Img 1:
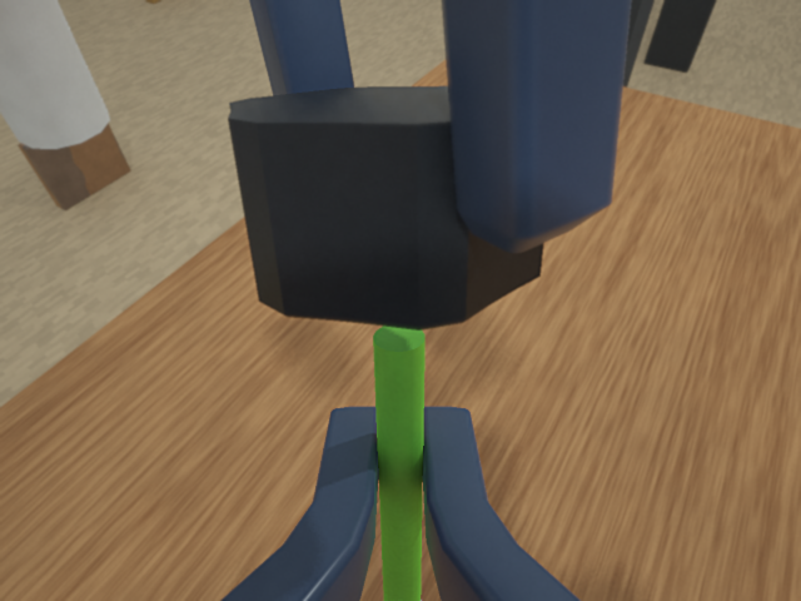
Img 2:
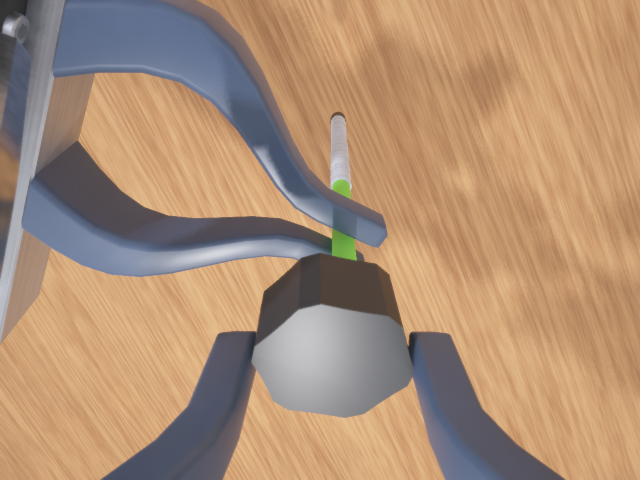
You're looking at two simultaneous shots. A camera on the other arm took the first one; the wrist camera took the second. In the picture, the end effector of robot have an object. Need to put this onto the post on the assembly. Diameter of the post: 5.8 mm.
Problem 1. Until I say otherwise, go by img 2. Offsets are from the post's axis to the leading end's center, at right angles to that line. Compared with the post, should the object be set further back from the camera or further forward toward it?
Further back
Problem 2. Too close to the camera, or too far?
Too close.
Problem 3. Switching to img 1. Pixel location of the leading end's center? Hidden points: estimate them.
(393, 260)
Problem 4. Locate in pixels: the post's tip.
(399, 336)
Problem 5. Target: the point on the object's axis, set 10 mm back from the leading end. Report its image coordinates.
(389, 151)
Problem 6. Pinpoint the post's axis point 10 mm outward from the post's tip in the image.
(398, 253)
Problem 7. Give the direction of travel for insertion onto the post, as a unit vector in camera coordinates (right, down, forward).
[0.01, 0.88, 0.48]
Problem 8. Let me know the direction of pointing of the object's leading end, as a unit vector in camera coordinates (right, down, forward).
[0.03, 0.89, 0.45]
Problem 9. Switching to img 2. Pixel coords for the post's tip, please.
(345, 284)
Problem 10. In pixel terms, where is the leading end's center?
(331, 309)
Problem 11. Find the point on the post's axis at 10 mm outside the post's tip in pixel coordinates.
(346, 315)
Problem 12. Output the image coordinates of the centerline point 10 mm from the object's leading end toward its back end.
(333, 348)
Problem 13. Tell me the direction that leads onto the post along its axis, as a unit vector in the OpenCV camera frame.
[0.02, -0.52, 0.85]
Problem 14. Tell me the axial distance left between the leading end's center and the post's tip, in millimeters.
10.9 mm
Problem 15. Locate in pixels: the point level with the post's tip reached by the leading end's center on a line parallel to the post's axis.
(331, 275)
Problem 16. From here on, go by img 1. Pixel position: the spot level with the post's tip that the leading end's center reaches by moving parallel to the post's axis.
(394, 356)
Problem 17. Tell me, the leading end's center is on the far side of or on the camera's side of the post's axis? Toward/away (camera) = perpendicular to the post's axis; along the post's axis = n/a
Camera's side
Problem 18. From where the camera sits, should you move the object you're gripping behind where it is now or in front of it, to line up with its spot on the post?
Behind
